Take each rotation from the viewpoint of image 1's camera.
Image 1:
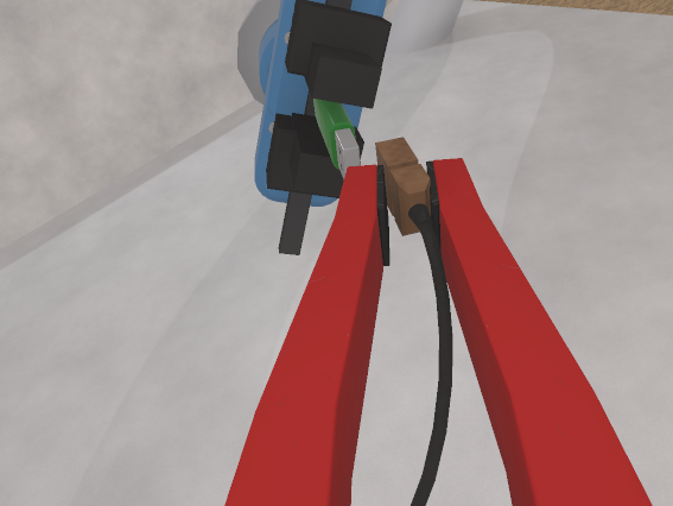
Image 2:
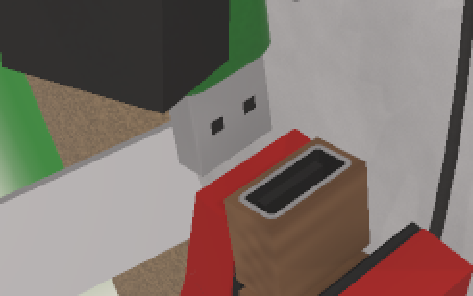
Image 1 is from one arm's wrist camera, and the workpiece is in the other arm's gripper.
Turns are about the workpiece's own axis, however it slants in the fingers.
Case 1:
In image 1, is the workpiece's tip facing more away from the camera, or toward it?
toward
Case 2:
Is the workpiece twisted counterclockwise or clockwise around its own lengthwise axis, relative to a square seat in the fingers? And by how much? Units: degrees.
counterclockwise, 19 degrees
